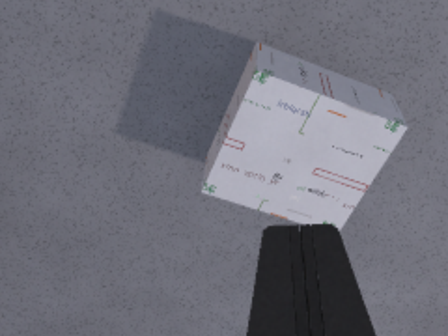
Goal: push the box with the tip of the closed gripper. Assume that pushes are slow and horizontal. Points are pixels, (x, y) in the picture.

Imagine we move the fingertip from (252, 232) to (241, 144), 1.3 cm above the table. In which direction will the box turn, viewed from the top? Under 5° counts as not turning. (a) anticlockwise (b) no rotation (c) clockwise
c

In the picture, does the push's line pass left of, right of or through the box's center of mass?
Left of it

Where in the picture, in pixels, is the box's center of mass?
(298, 142)
